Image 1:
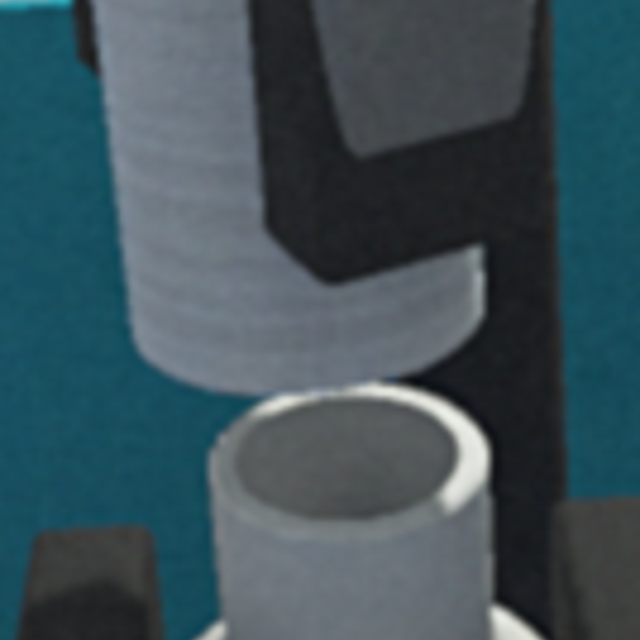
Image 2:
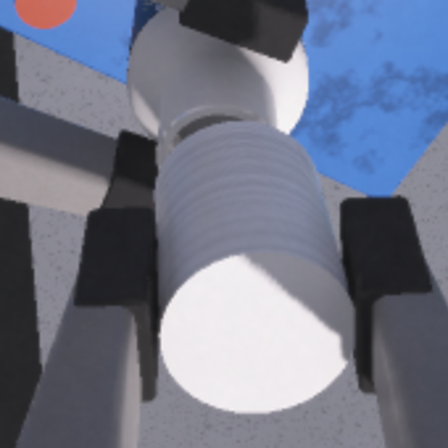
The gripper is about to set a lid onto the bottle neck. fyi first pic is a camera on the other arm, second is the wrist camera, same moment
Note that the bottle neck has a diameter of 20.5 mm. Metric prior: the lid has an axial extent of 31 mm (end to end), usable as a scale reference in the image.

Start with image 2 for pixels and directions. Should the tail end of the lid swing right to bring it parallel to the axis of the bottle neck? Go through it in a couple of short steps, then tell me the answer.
Leading end at (236, 191)
30 mm back along its center line: (258, 329)
If it were straight, that would be at (242, 329)
The difference has a component of 15.2 px right
At about 7.73 px/mm, that's 15.2 / 7.73 = 2.0 mm
Its tail end leans asin(2.0 / 30) = 4° that way, so its leading end points left
Answer: No

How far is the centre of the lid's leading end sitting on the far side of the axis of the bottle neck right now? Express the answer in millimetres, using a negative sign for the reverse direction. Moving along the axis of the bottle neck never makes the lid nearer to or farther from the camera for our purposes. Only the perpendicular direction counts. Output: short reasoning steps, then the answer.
Image 2: leading end at (236, 191), bottle neck at (219, 159)
Image 1: leading end at (307, 314), bottle neck at (347, 454)
Let g be the gap along the axis, d the offset away from image 2's camera, and s the offset to the right in image 2
s ≈ 2.7 mm
In image 2 it looks 4.9 mm out along the axis: 0.55 g + 0.83 d - 0.01 s = 4.9
In image 1 it looks 10.1 mm out along the axis: 0.84 g + 0.21 d + 0.5 s = 10.1
Solving: g = 10.7 mm, d = -1.2 mm
Answer: -1.2
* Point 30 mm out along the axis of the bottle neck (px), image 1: (322, 78)
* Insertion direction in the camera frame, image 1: [0.07, 0.94, 0.32]
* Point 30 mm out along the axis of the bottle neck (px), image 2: (221, 282)
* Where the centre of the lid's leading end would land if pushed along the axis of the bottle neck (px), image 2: (235, 152)
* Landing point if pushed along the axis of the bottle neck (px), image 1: (317, 441)

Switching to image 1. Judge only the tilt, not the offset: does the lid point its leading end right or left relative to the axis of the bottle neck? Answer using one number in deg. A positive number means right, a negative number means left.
1

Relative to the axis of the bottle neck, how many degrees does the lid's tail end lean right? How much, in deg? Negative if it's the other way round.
-1

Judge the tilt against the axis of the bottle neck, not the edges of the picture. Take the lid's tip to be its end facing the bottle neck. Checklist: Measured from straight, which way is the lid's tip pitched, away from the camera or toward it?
The tip is pitched 4° toward the camera.

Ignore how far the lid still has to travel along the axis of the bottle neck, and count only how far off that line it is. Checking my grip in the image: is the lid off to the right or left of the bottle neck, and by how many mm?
Left, 2.2 mm

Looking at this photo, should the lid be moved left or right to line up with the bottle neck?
It should be moved right.
